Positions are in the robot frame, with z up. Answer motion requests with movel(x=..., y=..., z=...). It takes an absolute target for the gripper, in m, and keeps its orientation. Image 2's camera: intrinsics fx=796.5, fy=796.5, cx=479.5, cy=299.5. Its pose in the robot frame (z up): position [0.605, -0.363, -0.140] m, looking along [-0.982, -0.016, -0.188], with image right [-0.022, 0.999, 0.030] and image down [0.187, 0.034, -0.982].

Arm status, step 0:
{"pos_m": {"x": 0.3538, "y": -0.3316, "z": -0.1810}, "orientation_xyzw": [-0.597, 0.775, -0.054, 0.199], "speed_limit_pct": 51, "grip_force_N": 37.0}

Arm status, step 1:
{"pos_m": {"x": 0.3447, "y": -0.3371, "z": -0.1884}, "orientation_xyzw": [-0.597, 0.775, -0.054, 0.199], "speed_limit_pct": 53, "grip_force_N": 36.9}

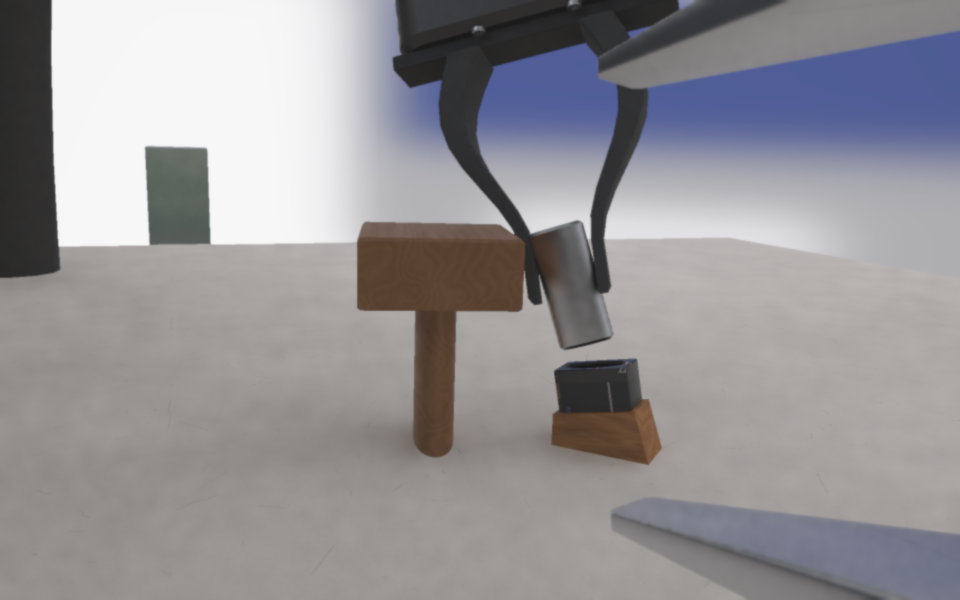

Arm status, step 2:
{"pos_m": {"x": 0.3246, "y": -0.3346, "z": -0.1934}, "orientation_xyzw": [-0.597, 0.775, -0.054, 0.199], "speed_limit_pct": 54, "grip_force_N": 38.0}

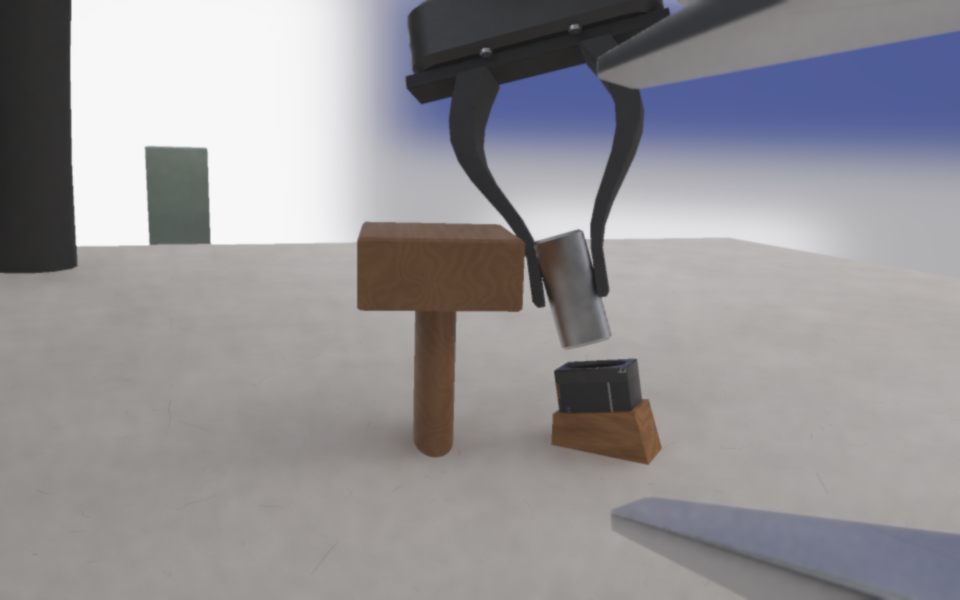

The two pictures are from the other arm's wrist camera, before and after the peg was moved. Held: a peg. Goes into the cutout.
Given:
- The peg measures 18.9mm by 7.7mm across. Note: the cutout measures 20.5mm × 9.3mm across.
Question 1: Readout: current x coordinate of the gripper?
0.3246 m
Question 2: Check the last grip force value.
38.0 N
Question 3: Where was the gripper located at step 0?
{"x": 0.3538, "y": -0.3316, "z": -0.1810}
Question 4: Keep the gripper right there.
movel(x=0.3246, y=-0.3346, z=-0.1934)
